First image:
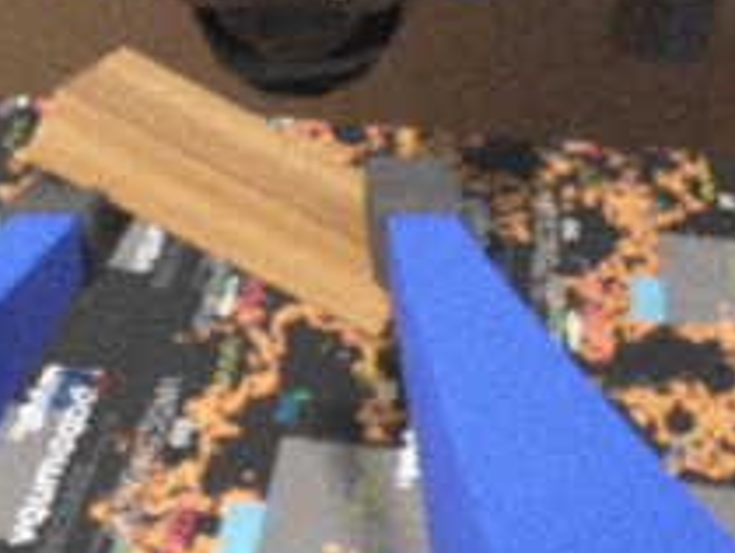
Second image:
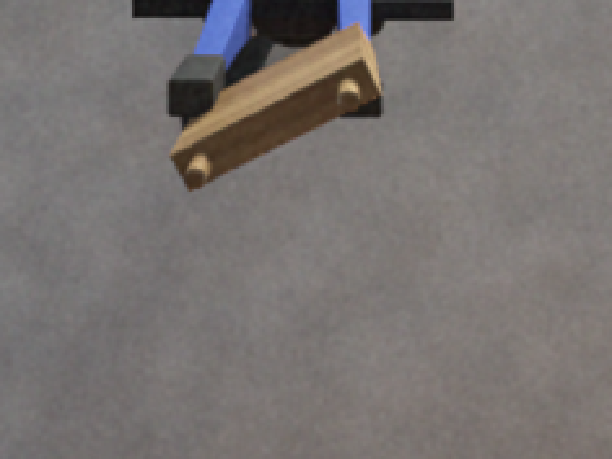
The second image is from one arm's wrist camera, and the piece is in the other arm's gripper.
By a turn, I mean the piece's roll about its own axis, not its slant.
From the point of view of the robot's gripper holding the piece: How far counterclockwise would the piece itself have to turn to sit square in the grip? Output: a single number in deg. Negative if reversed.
28
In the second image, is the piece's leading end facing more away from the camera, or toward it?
Toward
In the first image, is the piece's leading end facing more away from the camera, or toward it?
Away
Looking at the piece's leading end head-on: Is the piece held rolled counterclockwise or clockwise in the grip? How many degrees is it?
Counterclockwise, 28°
